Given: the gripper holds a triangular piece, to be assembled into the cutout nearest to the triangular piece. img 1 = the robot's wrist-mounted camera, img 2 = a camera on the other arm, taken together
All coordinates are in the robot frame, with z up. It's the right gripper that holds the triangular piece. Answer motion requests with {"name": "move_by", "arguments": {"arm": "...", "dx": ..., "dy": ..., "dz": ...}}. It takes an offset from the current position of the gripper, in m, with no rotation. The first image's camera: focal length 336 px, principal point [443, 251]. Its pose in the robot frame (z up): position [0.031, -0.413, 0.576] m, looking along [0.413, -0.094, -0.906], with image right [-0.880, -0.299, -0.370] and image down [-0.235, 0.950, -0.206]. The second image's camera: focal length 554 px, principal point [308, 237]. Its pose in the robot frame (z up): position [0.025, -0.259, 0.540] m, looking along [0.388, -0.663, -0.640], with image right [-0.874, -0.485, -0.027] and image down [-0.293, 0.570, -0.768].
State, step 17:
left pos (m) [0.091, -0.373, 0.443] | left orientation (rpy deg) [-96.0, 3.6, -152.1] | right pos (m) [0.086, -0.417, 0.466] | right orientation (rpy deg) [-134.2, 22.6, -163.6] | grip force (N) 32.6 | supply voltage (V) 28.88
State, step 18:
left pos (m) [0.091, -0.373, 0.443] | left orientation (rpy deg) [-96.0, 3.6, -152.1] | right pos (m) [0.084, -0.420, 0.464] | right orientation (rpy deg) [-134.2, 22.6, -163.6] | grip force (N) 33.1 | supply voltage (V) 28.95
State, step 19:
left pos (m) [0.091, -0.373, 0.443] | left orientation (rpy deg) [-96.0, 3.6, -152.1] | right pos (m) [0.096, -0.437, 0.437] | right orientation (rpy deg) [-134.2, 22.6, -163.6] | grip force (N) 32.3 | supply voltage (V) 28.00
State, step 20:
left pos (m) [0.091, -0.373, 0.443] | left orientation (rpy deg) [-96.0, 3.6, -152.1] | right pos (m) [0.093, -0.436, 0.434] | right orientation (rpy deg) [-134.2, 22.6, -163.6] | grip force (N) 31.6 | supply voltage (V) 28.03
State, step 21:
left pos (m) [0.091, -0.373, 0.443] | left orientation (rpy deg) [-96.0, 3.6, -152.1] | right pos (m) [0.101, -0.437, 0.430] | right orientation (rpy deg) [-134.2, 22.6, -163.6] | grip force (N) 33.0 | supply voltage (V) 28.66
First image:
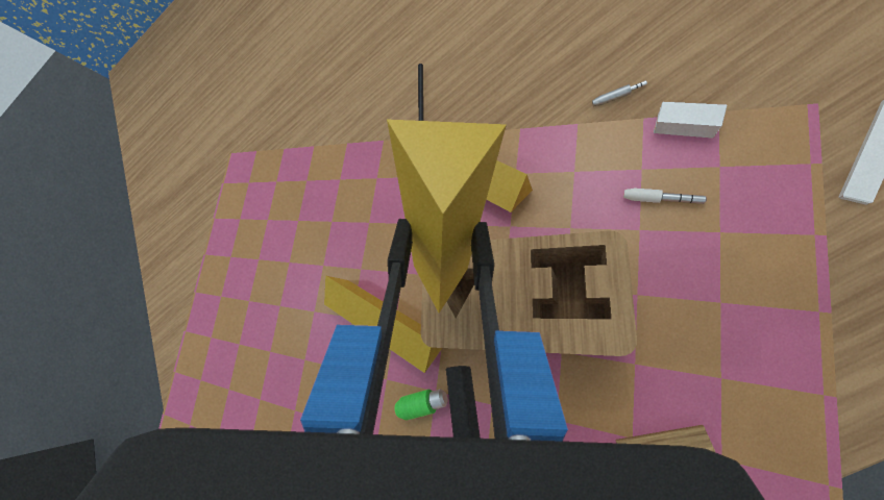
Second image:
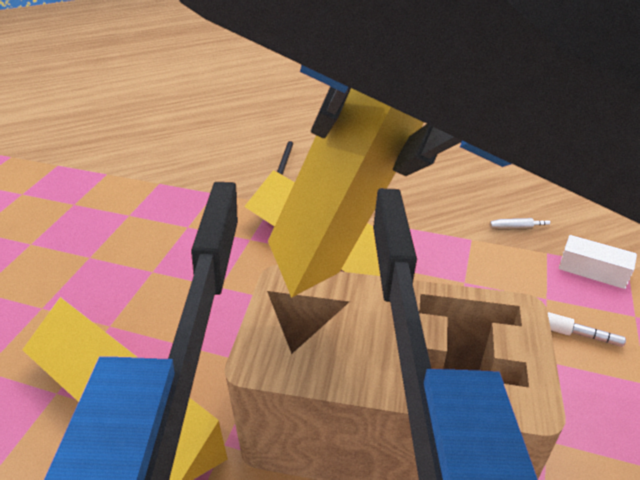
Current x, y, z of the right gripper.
[0.101, -0.437, 0.430]
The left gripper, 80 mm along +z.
{"name": "move_by", "arguments": {"arm": "left", "dx": 0.000, "dy": 0.000, "dz": 0.080}}
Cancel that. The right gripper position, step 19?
[0.096, -0.437, 0.437]
